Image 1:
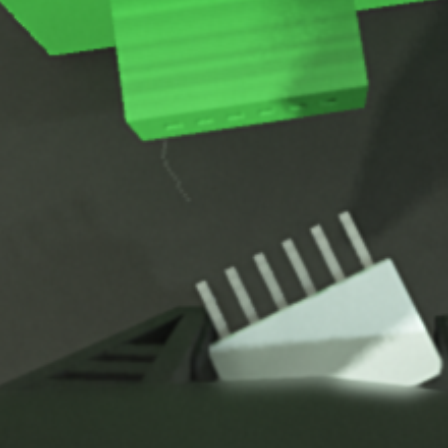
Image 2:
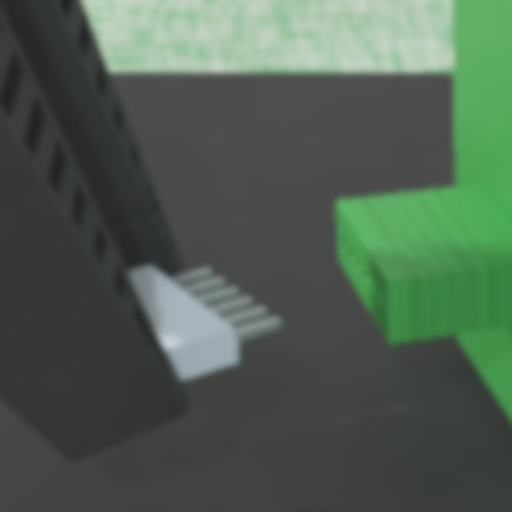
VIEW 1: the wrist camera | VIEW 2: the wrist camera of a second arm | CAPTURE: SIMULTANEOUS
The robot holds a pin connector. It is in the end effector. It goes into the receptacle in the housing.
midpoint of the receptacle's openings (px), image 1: (250,114)
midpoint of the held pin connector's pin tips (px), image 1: (272,248)
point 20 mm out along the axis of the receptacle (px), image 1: (277,291)
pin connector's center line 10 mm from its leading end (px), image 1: (311,329)
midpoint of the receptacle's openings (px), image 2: (361,269)
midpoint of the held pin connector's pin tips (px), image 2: (244,297)
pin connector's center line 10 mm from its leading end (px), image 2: (170,319)
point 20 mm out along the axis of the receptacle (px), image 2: (202,289)
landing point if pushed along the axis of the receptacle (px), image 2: (362,282)
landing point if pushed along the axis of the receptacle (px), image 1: (253,118)
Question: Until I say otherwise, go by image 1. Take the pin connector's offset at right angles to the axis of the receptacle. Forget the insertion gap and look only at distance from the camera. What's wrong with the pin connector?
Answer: Too far from the camera.
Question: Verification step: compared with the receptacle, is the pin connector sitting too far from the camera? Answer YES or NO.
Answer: YES
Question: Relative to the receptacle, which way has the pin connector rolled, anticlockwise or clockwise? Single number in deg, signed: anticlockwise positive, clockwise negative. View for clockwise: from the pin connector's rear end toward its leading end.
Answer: 0
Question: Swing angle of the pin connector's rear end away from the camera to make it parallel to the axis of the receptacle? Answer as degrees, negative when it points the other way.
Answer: -1
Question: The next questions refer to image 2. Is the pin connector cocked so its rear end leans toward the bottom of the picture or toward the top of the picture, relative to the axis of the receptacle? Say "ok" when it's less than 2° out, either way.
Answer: down
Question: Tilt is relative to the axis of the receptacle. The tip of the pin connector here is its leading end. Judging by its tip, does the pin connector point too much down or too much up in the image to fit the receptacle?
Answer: up
